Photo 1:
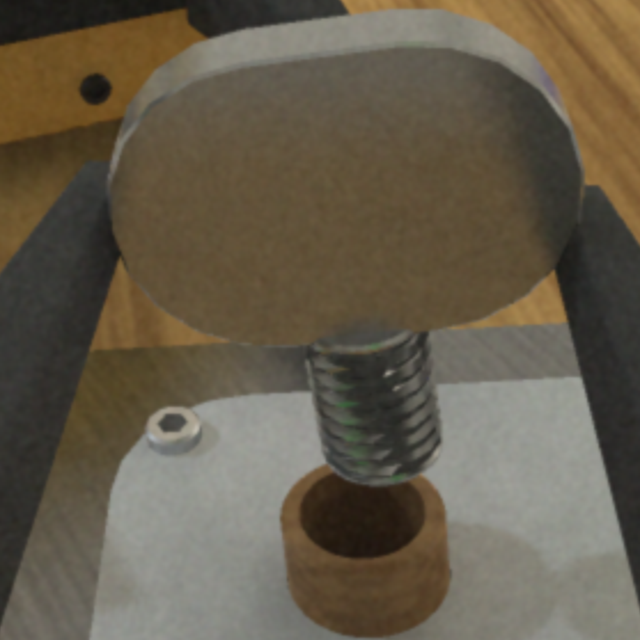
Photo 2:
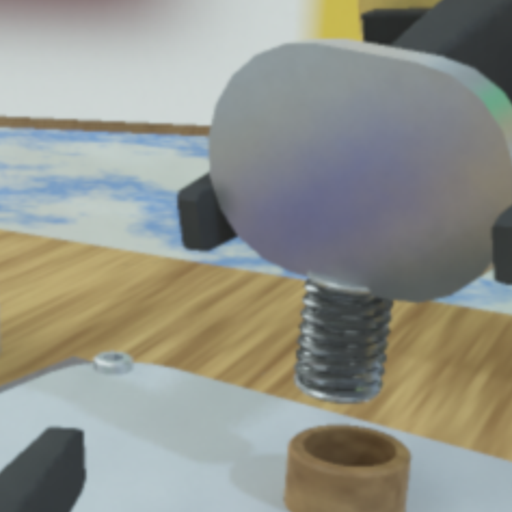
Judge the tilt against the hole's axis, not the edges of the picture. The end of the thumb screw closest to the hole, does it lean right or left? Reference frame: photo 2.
It leans left.
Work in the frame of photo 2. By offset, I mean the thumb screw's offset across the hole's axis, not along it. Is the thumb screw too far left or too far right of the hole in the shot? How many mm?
Left, 2.0 mm
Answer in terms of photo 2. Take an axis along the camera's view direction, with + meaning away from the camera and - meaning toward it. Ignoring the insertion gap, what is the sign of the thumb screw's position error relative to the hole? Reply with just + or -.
+
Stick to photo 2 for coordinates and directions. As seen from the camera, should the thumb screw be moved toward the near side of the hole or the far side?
near
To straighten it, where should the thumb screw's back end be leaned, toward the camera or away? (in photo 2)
It should be leaned away from the camera.
